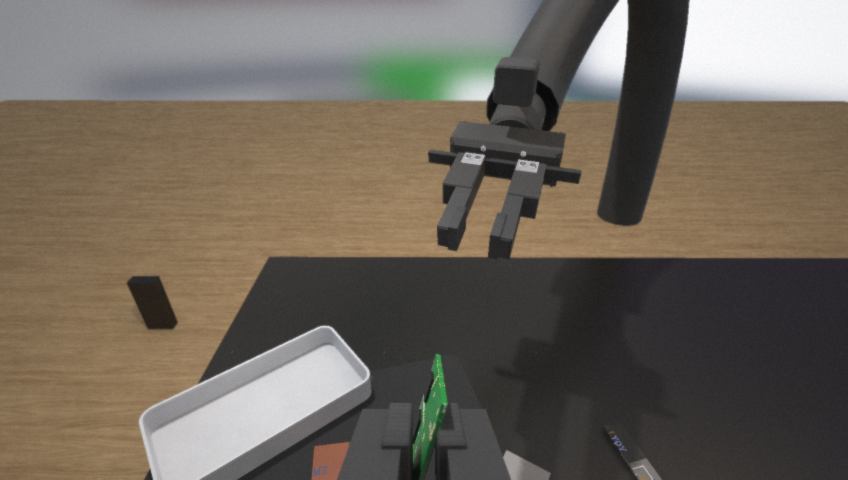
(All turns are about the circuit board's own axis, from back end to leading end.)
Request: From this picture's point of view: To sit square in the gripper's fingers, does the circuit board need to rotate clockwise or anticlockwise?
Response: Anticlockwise
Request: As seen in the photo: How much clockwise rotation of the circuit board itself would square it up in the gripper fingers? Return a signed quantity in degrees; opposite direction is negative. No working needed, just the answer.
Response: -17.3
